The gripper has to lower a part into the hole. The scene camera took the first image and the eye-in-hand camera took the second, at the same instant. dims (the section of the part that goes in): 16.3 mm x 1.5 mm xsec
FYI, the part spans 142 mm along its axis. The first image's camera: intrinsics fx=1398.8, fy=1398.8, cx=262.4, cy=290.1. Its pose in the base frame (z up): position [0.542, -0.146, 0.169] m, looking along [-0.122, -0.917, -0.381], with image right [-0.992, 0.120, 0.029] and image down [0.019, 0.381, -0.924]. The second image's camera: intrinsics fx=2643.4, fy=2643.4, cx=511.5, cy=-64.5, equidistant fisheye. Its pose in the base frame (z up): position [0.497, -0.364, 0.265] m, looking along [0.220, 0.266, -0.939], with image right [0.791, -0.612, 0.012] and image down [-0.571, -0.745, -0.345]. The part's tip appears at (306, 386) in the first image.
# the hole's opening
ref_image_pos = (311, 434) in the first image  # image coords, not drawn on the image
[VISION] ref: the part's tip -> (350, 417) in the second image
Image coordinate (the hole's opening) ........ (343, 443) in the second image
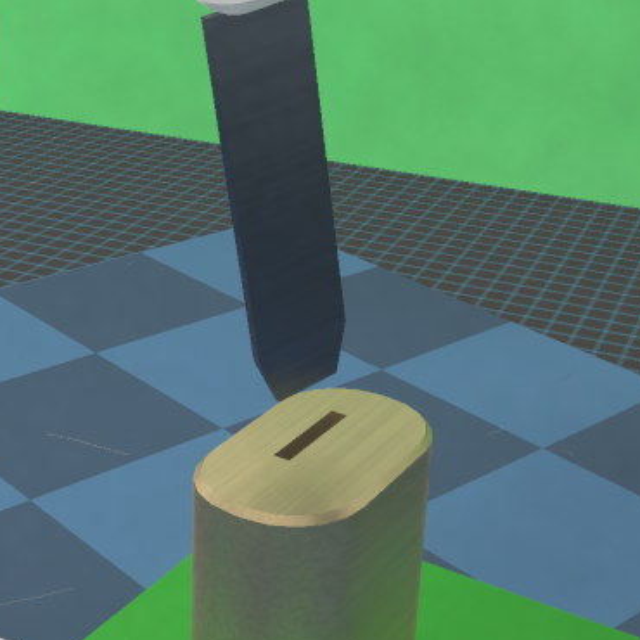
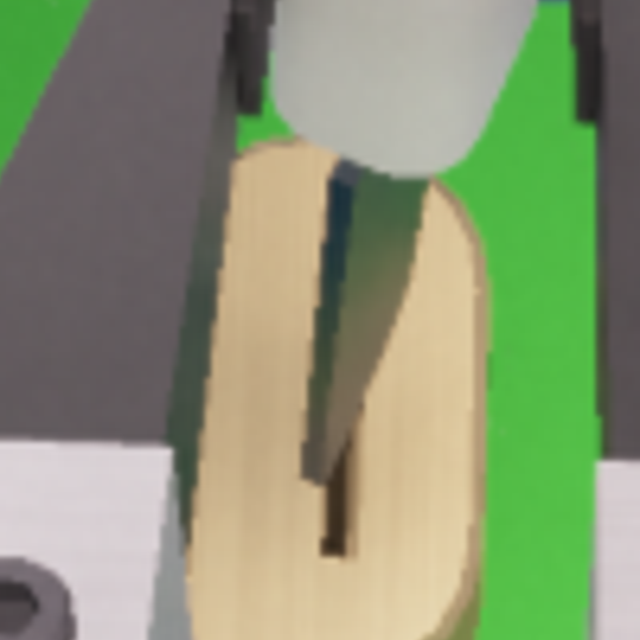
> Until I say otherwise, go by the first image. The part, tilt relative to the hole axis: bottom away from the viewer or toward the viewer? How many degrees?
6° away
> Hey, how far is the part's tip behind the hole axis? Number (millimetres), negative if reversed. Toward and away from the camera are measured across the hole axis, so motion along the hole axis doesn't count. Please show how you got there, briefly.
Bottom at (306, 386), hole at (311, 434)
Gap along the axis ≈ 8.2 mm
Pushed straight in, it lands at (304, 434)
Its miss has a component of 0.3 px toward the viewer
Scale that way ≈ 3.12 px/mm
Offset = 0.3 / 3.12 = 0.1 mm
Final answer: -0.1
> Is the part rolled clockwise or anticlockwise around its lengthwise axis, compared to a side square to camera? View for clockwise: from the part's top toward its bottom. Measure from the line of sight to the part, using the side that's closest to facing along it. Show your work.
Across its bottom, its midline runs from (277, 401) to (335, 371)
Square to the camera, that would run from (269, 391) to (343, 381)
So it's rolled about 35° anticlockwise
Final answer: Anticlockwise
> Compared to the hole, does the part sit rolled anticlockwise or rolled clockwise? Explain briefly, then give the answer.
Across its bottom, its midline runs from (277, 401) to (335, 371)
Matched to the hole, that would run from (287, 405) to (324, 368)
So it's rolled about 21° clockwise
Final answer: Clockwise
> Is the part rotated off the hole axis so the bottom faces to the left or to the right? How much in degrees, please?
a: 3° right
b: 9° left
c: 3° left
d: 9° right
d
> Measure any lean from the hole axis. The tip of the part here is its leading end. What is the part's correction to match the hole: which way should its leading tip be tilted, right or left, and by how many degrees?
Left, 9 degrees
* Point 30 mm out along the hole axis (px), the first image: (320, 250)
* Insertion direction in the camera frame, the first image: [-0.03, 0.92, 0.38]
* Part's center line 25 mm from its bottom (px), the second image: (368, 292)
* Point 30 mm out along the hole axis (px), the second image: (320, 369)
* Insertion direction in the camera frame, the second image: [-0.01, 0.35, 0.94]
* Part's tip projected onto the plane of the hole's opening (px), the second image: (355, 435)
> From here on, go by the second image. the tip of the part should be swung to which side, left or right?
right
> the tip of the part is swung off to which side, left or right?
left
